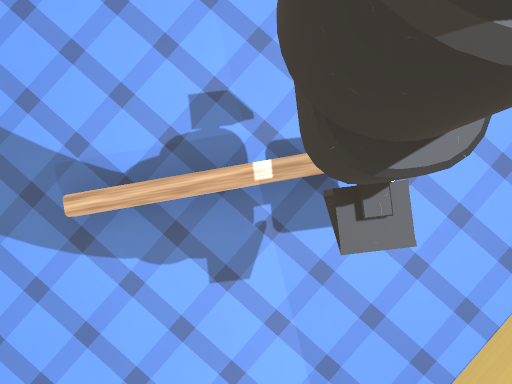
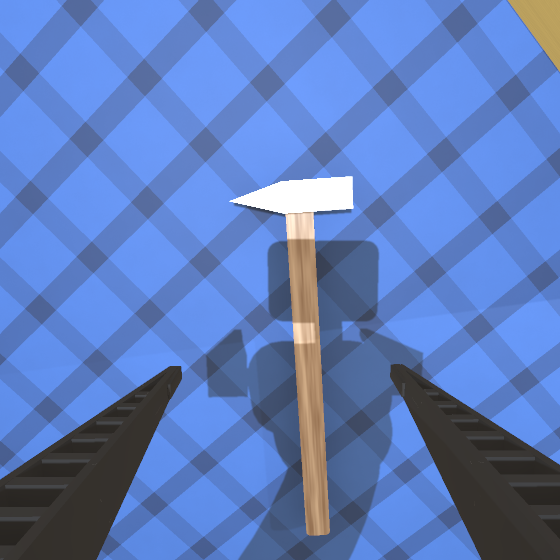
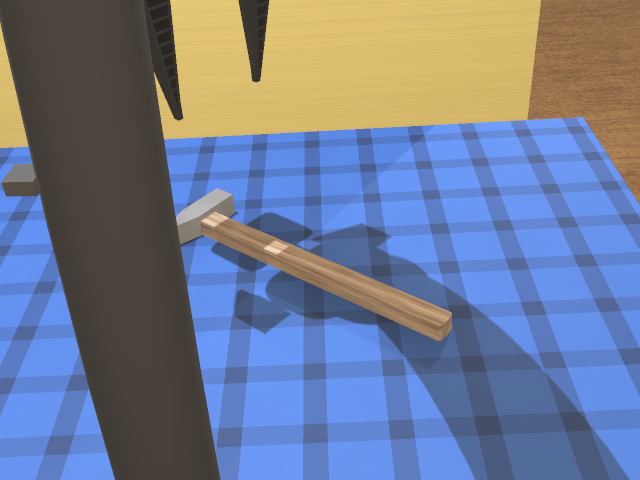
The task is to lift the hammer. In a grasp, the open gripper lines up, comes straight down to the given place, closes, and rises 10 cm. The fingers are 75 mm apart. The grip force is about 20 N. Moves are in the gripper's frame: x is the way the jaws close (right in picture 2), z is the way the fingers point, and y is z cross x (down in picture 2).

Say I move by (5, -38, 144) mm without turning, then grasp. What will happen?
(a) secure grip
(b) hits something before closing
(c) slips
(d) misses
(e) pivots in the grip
a

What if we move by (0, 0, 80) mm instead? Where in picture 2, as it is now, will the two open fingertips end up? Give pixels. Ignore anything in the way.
(217, 311) and (353, 309)

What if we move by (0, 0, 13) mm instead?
(190, 358) and (381, 356)

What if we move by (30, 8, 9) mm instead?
(267, 381) and (462, 380)

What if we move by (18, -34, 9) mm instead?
(230, 274) and (435, 271)
